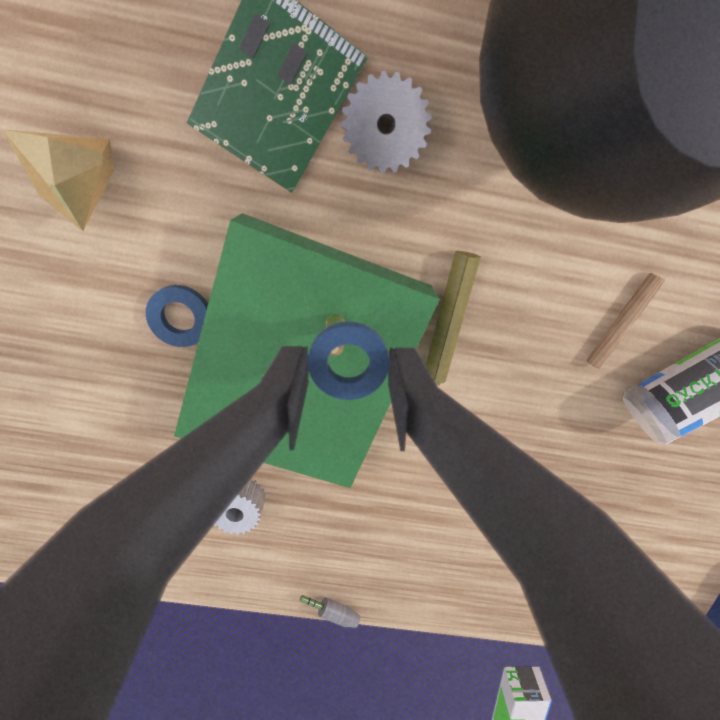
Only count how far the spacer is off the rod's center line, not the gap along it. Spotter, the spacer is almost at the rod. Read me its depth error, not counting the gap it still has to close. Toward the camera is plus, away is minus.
-2.6 mm

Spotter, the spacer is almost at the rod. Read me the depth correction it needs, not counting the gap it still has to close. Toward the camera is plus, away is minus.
+2.6 mm

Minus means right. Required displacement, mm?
5.2 mm
